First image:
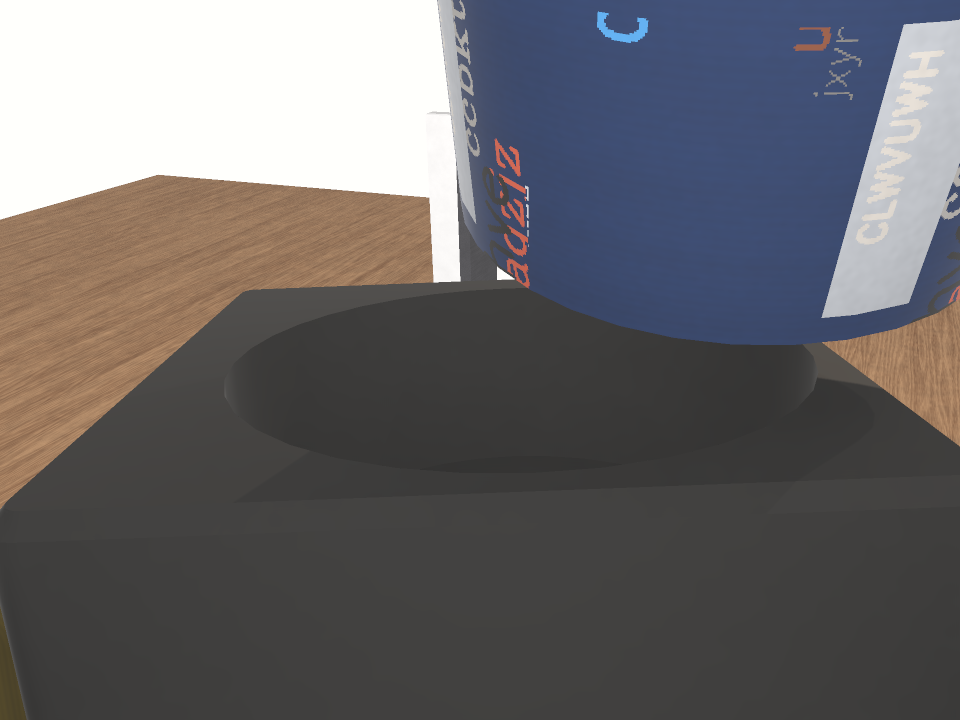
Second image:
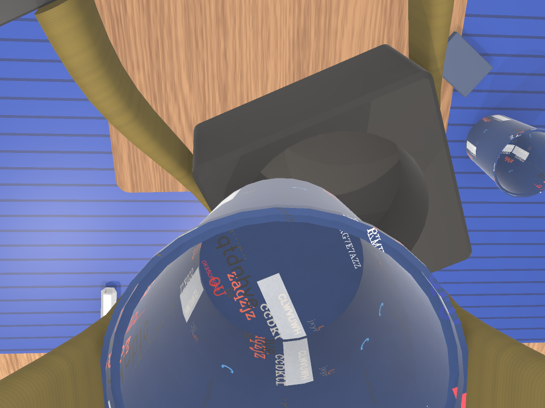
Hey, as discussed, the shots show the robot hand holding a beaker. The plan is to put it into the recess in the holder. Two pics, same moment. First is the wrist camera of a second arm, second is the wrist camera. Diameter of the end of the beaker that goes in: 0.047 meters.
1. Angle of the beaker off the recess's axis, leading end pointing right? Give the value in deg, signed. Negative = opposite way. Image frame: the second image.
1

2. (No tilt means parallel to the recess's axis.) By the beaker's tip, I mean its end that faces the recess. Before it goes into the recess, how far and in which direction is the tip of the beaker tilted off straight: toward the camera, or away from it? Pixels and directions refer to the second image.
21° away from the camera

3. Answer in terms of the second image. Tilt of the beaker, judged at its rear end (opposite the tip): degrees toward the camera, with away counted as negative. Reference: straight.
21°

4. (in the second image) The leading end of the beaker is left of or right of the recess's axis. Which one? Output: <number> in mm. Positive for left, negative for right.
18.9

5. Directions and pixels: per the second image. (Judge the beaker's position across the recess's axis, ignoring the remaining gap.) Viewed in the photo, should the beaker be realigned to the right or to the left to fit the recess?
Right
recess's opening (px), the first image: [516, 352]
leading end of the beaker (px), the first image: [715, 190]
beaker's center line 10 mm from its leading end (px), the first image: [730, 84]
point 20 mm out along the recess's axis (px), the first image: [510, 155]
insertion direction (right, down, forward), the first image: [0.04, 0.95, 0.30]
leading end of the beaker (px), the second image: [281, 262]
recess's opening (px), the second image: [336, 220]
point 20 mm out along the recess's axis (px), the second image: [353, 259]
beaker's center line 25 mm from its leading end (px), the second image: [282, 296]
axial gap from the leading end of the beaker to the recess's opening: 16.5 mm
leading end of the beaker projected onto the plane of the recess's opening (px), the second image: [273, 229]
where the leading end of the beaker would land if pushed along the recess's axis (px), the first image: [708, 361]

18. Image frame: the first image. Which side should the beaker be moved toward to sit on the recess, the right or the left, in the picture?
left

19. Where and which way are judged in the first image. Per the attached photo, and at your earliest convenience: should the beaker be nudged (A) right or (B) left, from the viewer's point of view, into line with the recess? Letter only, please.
B
